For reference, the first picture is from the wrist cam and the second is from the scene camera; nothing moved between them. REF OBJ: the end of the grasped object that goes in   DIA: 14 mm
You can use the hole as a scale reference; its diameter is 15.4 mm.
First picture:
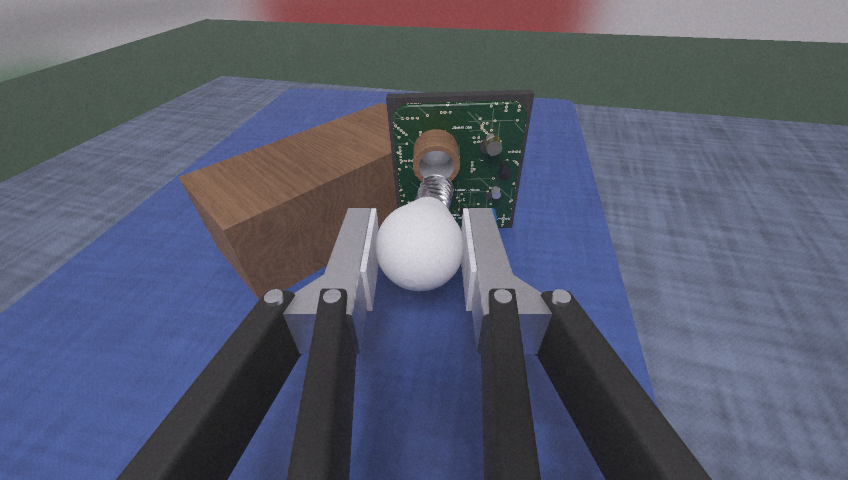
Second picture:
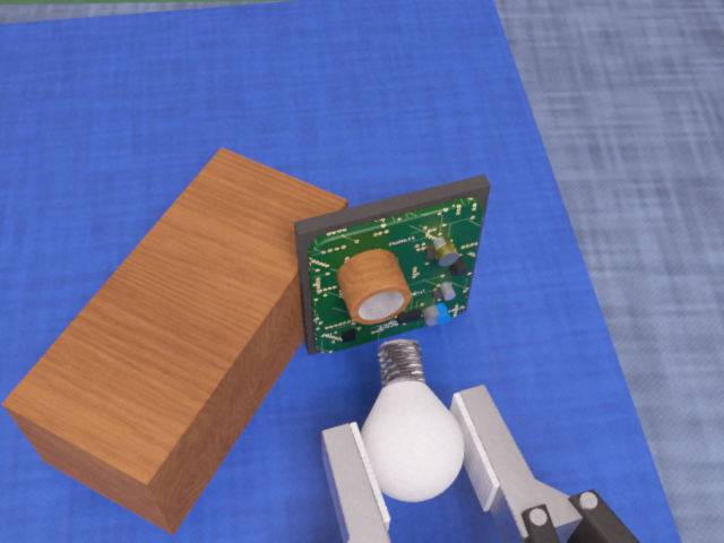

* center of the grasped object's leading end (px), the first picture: (437, 186)
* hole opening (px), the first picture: (436, 166)
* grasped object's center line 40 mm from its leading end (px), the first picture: (414, 264)
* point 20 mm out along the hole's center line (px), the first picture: (437, 192)
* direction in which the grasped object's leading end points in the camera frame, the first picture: [0.21, -0.76, 0.61]
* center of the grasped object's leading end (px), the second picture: (398, 346)
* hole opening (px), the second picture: (381, 305)
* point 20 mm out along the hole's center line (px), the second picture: (402, 357)
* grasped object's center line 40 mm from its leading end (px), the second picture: (414, 474)
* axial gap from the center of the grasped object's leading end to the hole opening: 16.2 mm
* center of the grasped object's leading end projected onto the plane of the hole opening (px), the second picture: (381, 305)
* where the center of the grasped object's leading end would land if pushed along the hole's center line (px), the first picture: (436, 165)
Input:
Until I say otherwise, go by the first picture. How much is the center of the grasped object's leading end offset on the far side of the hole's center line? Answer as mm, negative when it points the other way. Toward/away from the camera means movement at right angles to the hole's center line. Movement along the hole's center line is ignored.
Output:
-0.5
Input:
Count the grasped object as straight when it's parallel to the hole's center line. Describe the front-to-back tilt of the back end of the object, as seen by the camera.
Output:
Leaning away from the camera
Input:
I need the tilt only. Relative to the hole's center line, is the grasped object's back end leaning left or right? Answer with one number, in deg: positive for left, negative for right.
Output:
+12.7
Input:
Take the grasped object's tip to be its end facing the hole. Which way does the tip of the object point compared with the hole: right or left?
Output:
Right
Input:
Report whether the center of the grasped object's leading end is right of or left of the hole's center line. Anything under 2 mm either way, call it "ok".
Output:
ok
